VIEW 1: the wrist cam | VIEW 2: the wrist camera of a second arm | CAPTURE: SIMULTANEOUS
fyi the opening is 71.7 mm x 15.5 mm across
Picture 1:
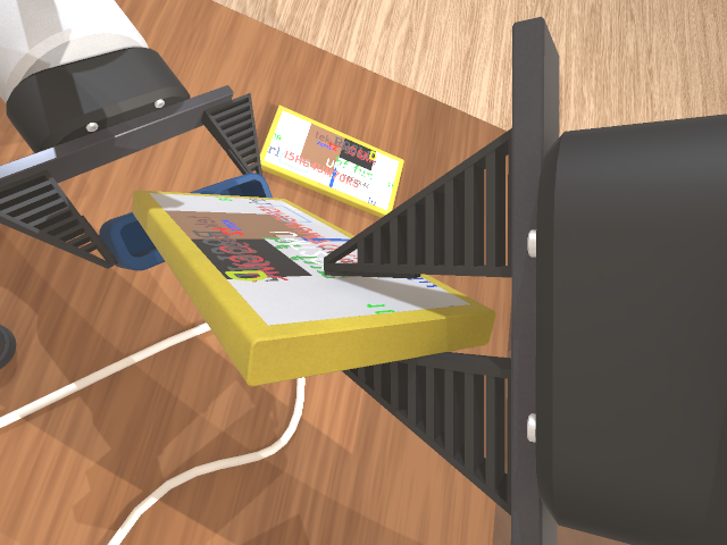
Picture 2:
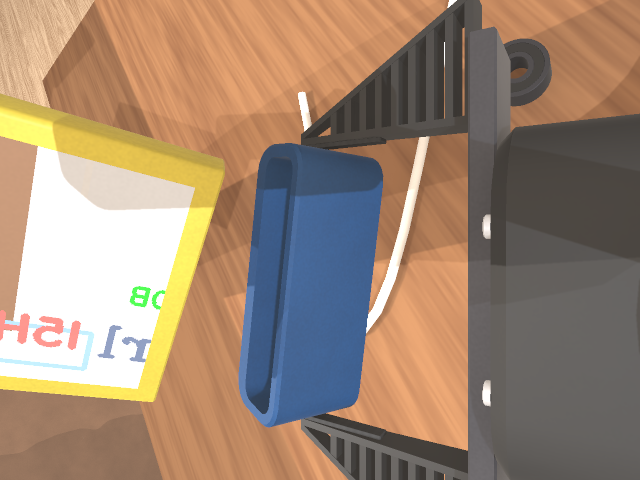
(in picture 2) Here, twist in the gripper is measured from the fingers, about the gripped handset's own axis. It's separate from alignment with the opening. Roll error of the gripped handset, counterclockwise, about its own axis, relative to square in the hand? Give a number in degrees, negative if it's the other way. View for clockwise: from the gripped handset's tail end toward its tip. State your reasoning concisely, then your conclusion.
Across its tip, its midline runs from (156, 388) to (224, 166)
Square in the fingers, that would run from (156, 389) to (224, 166)
So it's rolled about 1° clockwise
Final answer: -1
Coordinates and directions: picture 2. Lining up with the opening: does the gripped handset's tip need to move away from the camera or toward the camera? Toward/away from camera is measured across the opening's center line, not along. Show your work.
Picture 2: tip at (187, 289), opening at (267, 284)
Picture 1: tip at (215, 205), opening at (200, 215)
Let g be the gap along the axis, d the offset away from picture 2's camera, and s the offset downward in picture 2
s ≈ 0.6 mm
In picture 2 it looks 19.4 mm out along the axis: 0.89 g + 0.46 d = 19.4
In picture 1 it looks -3.3 mm across the axis (down is positive): 0.89 d - 0.45 s = -3.3
Solving: g = 23.6 mm, d = -3.4 mm
Final answer: away
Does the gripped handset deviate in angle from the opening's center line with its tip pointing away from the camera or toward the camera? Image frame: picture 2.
toward
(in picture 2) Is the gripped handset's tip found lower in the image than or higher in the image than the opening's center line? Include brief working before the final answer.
Tip at (187, 289), opening at (267, 284)
Gap along the axis ≈ 23.6 mm
Pushed straight in, it lands at (273, 286)
Its miss has a component of 2.3 px down in the image
Scale that way ≈ 3.62 px/mm
Offset = 2.3 / 3.62 = 0.6 mm
Final answer: lower
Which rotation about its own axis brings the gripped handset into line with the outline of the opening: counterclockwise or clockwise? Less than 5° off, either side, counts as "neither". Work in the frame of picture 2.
counterclockwise
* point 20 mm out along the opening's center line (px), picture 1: (216, 213)
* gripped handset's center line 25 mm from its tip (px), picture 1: (234, 220)
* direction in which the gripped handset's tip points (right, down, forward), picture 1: [-0.54, -0.31, 0.78]
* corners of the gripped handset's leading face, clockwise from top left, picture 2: (224, 160), (225, 173), (154, 402), (158, 376)
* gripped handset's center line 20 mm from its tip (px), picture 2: (97, 273)
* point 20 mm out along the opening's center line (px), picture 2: (197, 286)
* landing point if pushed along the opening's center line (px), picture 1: (197, 209)
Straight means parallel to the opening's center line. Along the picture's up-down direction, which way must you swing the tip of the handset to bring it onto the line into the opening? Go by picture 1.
Downward
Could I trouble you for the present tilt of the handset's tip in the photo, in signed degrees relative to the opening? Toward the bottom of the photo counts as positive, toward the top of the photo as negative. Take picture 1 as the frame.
-16°
